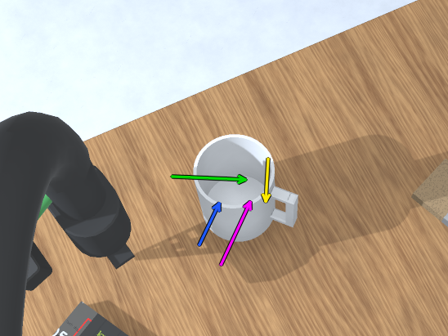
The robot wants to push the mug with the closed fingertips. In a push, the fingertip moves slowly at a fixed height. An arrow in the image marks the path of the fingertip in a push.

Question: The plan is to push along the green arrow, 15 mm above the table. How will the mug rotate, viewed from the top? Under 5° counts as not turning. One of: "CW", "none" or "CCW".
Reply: CW
